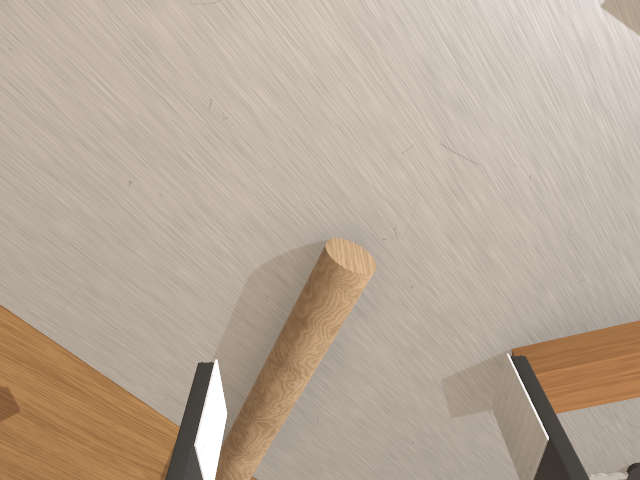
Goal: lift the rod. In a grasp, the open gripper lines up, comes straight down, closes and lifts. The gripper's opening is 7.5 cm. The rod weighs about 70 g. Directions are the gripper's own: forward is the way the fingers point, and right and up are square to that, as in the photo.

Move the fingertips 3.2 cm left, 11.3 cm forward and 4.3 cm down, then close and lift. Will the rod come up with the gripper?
No

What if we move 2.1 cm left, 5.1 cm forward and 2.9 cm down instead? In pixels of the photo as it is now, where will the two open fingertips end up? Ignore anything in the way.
(199, 336) and (388, 332)

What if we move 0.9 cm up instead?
(218, 365) and (504, 359)
